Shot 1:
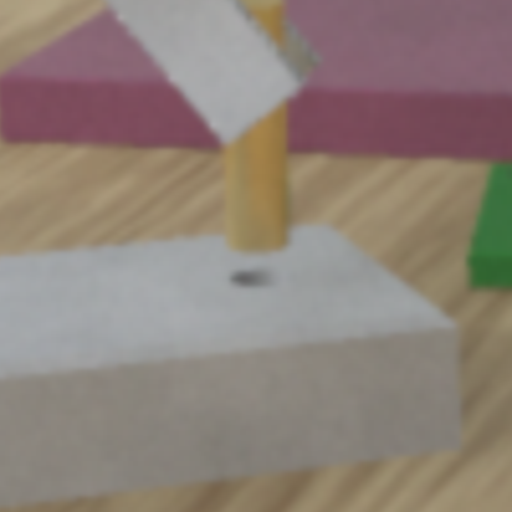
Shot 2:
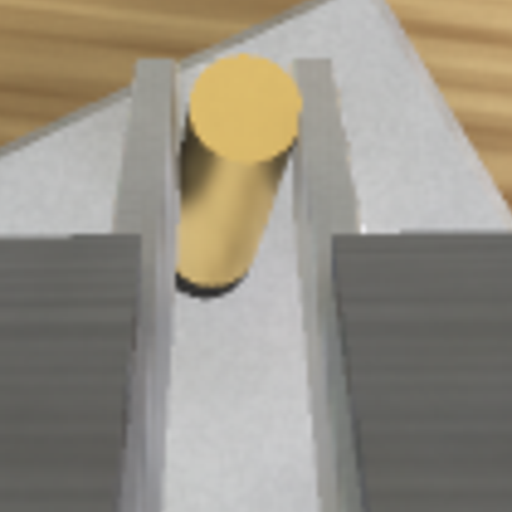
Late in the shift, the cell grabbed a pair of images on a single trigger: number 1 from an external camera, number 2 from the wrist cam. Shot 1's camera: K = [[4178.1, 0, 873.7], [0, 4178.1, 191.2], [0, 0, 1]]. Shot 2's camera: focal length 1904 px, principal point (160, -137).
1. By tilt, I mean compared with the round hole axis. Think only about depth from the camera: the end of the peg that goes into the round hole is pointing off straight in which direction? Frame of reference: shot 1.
Away from the camera
